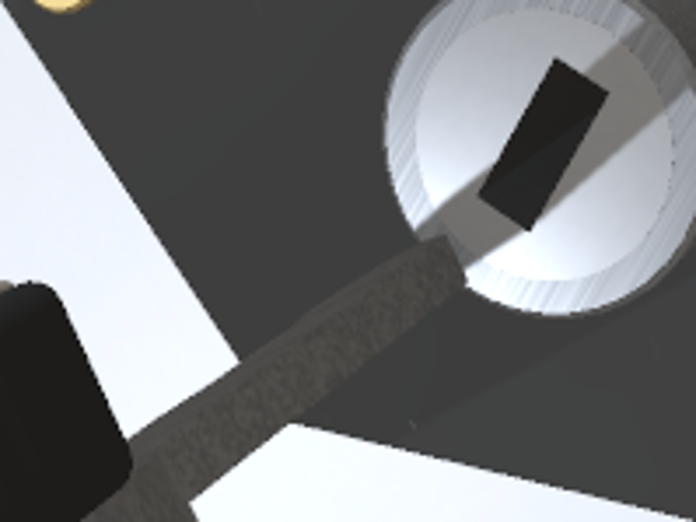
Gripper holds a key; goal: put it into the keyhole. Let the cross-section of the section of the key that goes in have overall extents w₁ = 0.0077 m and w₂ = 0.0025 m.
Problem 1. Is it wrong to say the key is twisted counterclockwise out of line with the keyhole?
Yes

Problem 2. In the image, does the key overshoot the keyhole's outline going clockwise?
Yes.

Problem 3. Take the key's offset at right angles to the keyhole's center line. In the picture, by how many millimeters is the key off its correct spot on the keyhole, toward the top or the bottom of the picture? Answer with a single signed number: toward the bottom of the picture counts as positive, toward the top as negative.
+7 mm

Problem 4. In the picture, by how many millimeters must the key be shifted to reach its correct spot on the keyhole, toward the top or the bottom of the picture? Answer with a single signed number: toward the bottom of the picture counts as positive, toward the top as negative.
-7 mm

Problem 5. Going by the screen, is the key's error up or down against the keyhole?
The error is down on the screen.

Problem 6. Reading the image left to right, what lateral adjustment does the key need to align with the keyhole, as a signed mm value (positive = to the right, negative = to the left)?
+6 mm

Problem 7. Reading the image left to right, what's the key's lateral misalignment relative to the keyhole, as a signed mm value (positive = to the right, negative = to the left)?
-6 mm
